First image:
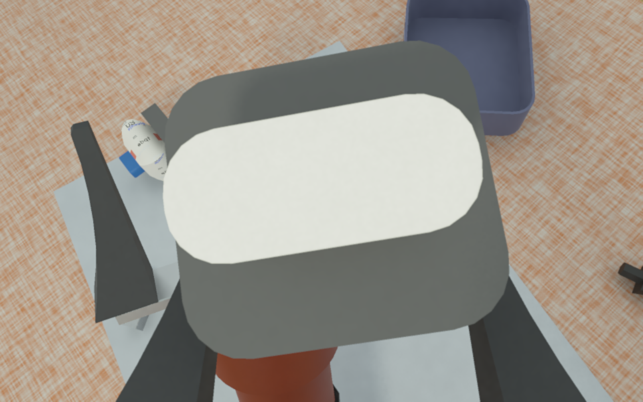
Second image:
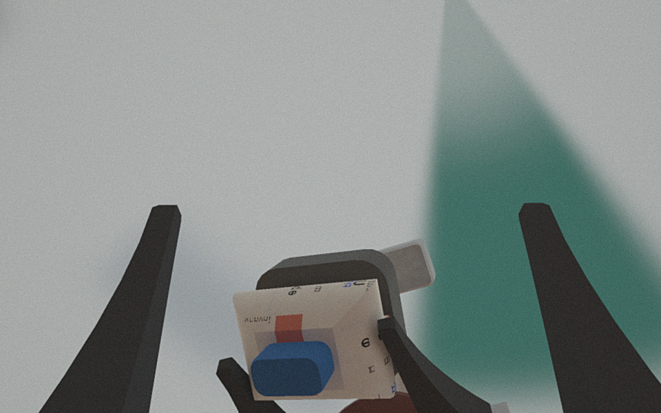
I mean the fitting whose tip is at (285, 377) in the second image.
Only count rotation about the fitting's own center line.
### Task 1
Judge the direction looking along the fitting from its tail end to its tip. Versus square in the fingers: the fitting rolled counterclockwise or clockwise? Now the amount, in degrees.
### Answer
Counterclockwise, 8.5°
